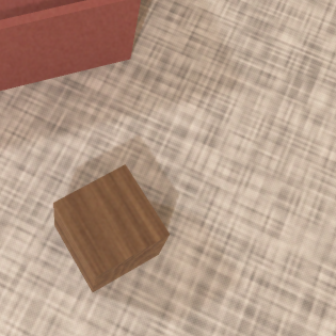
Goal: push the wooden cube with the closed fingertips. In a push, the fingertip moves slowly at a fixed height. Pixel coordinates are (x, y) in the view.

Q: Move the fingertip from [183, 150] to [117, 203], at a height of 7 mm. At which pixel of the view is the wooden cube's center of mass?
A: [108, 229]

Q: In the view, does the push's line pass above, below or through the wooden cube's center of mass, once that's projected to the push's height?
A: Above it

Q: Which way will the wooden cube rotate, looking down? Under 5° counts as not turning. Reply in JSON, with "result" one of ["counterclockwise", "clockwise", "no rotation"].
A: {"result": "counterclockwise"}
